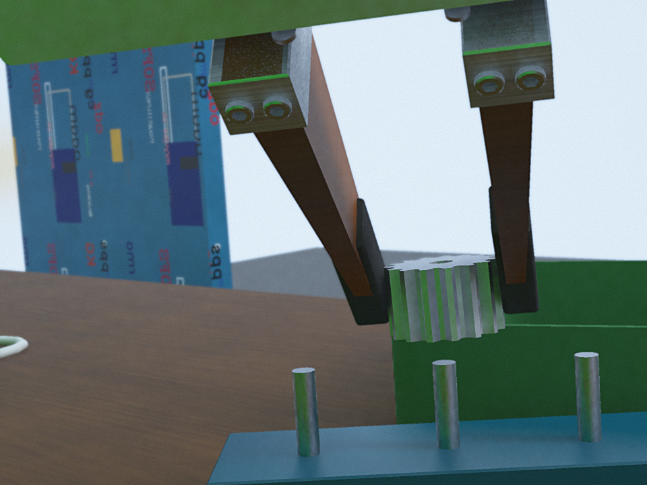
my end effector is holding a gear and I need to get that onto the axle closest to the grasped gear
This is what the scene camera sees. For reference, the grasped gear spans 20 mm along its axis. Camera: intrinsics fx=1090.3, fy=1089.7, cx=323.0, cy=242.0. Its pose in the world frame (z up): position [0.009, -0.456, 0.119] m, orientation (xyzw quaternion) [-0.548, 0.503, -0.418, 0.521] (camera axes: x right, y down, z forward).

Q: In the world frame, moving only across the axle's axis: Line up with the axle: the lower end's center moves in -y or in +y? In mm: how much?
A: +y, 1.6 mm

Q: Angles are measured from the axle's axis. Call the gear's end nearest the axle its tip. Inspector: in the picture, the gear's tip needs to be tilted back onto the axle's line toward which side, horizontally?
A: Left

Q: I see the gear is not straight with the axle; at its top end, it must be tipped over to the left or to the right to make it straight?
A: It must be tipped to the right.

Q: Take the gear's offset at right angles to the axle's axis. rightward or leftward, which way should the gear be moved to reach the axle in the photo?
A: leftward

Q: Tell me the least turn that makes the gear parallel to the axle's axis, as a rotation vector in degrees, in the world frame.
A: [3, -1, 0]

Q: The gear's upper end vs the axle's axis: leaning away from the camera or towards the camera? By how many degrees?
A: away, 1°

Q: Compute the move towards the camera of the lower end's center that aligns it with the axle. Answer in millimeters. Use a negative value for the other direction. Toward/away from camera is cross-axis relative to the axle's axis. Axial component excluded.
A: +0.2

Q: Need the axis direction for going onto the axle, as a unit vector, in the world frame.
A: [0.00, 0.00, -1.00]

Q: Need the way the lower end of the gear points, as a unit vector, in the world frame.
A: [-0.02, -0.04, -1.00]
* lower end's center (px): (447, 330)
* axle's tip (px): (444, 362)
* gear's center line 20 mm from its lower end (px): (441, 263)
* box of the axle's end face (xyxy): [432, 359, 455, 365]
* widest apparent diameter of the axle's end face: 23 px
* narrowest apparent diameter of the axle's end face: 5 px
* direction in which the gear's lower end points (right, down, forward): [0.11, 0.99, 0.08]
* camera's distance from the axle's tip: 32.4 cm
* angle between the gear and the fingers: 52°
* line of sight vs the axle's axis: 77°
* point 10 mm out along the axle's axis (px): (442, 328)
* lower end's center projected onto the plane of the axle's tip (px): (449, 362)
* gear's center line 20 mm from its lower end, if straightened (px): (444, 263)
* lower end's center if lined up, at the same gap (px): (442, 331)
